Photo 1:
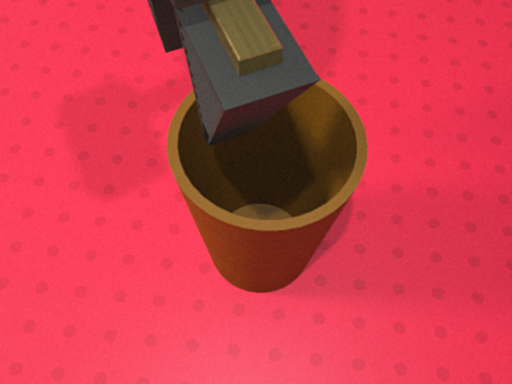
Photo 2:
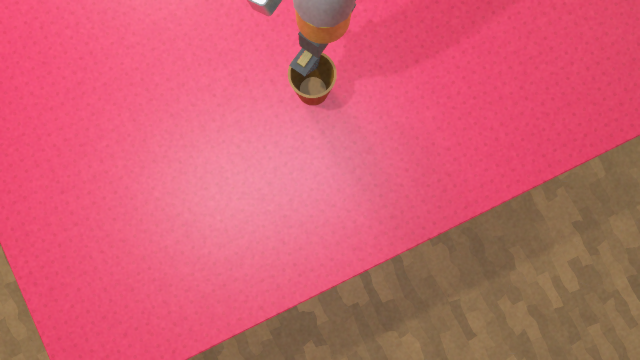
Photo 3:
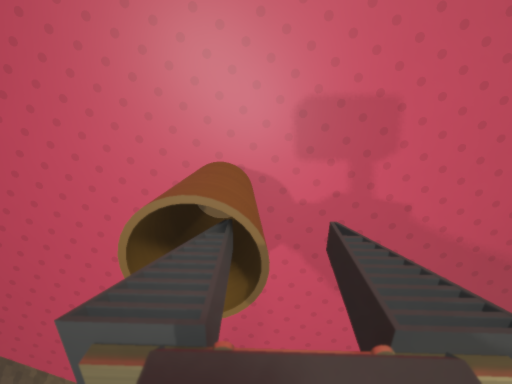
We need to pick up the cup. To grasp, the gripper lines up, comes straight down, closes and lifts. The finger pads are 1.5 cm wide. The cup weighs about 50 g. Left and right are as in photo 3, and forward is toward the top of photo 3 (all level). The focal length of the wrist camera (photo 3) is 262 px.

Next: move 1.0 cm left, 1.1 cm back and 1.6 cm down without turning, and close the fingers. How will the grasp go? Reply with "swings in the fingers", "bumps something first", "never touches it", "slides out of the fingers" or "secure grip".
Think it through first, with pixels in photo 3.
Open fingertips: (217, 236) and (299, 238)
Their height above the table: 5.7 cm
Way in: clear.
The fingers overlap it by 2.8 cm from their tips.
Width at the pads: 0.8 cm
Once gripped, the pads press on it about 10° from head-on.
Weight: about 50 g
Center of mass: (211, 217), 2.9 cm horizontally from the middle of where it's gripped
The pads can hold that.
Answer: secure grip

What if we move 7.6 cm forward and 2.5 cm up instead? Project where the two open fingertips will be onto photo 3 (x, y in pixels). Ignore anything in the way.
(213, 36) and (379, 39)

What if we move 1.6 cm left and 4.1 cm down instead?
(212, 198) and (285, 200)

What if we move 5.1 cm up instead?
(214, 327) and (369, 331)

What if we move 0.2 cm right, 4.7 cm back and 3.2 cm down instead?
(242, 271) and (311, 272)

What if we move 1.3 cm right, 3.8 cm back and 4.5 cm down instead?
(259, 248) and (325, 250)

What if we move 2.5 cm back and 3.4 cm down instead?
(239, 240) and (310, 242)

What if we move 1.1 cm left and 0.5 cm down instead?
(210, 228) and (302, 230)

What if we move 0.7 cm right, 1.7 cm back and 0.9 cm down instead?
(249, 253) and (334, 255)
